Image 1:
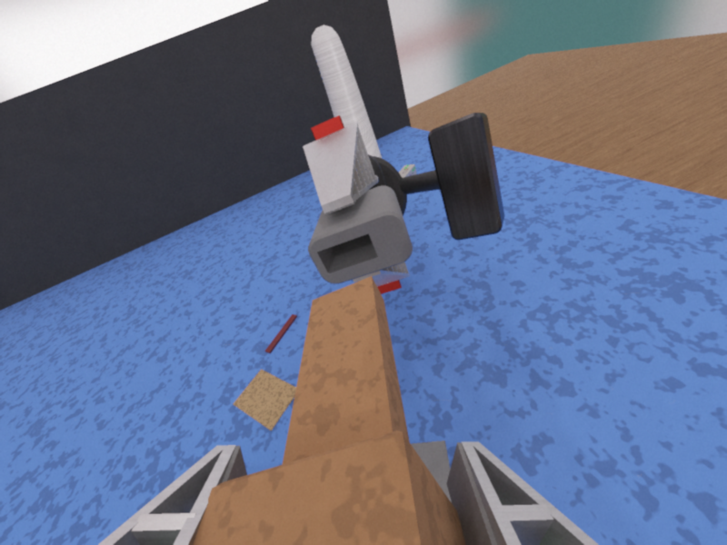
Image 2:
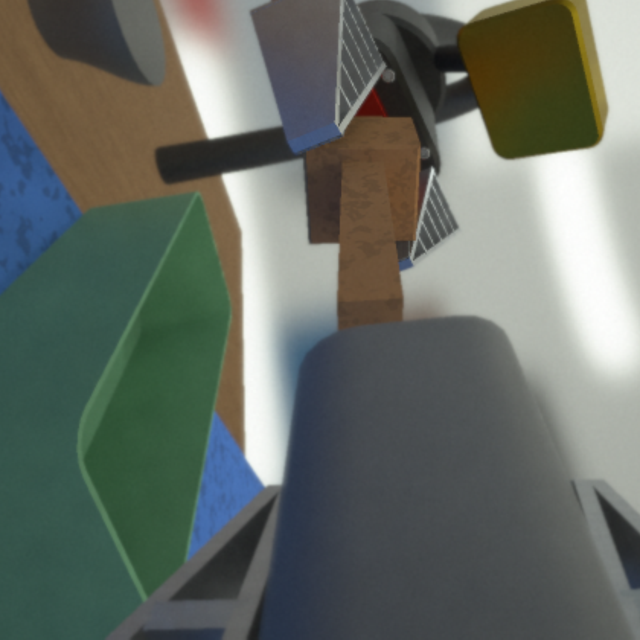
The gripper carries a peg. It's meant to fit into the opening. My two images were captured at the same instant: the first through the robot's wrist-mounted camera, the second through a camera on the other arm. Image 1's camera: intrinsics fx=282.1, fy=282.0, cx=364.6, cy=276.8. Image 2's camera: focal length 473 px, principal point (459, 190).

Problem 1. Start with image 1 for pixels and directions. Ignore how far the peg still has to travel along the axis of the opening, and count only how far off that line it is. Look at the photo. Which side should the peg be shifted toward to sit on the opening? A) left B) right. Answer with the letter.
A
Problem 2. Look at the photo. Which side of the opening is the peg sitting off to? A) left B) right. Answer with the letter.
B
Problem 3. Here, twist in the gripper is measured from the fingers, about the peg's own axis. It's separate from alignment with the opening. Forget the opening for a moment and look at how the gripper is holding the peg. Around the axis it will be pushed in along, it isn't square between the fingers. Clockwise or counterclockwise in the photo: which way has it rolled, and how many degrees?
counterclockwise, 26 degrees
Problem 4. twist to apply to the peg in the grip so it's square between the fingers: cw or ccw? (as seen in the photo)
cw
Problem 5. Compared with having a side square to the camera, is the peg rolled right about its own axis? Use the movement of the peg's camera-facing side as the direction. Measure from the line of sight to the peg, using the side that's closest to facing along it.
No
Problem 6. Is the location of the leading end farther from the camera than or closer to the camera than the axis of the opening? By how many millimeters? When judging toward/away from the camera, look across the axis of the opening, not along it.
Farther, 5.2 mm
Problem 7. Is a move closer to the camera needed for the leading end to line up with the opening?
Yes
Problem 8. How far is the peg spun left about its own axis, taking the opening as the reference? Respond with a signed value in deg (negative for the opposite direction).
+3
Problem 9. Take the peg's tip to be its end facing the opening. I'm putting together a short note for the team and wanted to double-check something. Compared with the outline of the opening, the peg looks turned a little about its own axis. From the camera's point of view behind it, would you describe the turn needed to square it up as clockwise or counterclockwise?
Clockwise
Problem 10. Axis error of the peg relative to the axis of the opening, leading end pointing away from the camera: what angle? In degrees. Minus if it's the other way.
+1
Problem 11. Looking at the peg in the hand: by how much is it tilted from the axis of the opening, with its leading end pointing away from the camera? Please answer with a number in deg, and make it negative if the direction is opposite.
+1
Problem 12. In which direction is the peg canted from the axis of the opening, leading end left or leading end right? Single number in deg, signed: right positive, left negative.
-3
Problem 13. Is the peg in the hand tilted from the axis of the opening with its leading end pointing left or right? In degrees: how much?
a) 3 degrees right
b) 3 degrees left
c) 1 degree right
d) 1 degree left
b
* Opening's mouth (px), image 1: (347, 254)
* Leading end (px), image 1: (348, 300)
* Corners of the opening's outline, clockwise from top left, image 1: (316, 252), (368, 233), (378, 257), (328, 273)
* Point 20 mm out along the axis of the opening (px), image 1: (344, 280)
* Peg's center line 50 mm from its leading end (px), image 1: (348, 441)
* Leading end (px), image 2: (370, 350)
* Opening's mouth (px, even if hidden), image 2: (416, 472)
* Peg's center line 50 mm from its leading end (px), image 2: (364, 214)
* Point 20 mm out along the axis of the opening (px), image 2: (403, 363)
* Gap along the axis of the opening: 24.9 mm
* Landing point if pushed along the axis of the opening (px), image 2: (375, 482)
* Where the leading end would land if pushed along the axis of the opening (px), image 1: (351, 265)
